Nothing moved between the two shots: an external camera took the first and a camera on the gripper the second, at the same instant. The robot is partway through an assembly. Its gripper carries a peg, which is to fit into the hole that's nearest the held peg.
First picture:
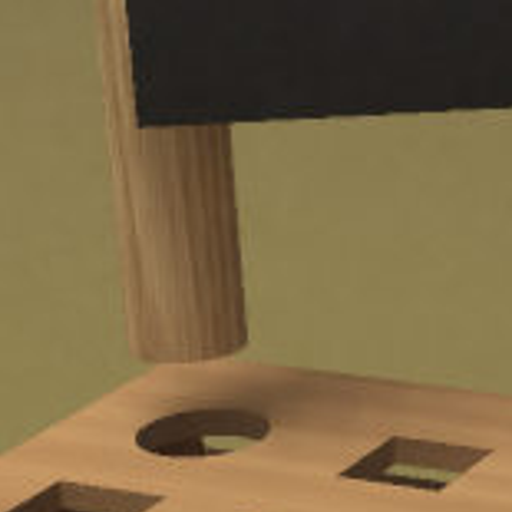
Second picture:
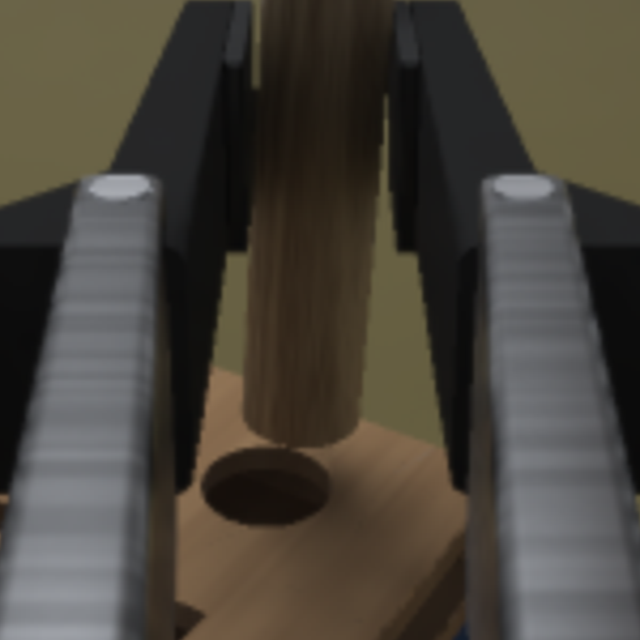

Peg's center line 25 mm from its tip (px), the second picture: [312, 243]
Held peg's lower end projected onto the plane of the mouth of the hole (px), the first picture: [194, 421]
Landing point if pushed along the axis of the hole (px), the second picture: [298, 479]
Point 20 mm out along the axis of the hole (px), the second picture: [268, 355]
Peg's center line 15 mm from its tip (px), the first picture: [177, 233]
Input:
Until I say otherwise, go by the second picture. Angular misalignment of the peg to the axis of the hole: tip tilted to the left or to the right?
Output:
Left
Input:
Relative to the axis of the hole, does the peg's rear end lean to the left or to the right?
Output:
Right
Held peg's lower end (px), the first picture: [187, 345]
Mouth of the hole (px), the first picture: [203, 432]
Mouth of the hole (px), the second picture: [266, 485]
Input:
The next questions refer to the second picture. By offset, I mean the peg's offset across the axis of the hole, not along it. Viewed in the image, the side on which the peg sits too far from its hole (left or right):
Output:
Right
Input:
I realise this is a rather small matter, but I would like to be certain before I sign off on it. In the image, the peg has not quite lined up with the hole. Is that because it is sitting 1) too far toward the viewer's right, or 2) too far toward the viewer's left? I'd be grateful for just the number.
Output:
1
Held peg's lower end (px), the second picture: [300, 413]
